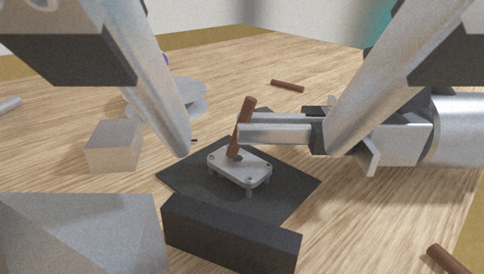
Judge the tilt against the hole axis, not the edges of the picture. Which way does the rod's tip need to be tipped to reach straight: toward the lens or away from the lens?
Away from the lens, by 7°.
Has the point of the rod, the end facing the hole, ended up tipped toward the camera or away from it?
Toward the camera
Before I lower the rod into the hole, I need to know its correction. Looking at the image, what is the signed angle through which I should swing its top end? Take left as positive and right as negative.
17°
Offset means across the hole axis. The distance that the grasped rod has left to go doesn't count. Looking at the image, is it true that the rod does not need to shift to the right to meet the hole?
No
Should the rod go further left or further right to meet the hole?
right
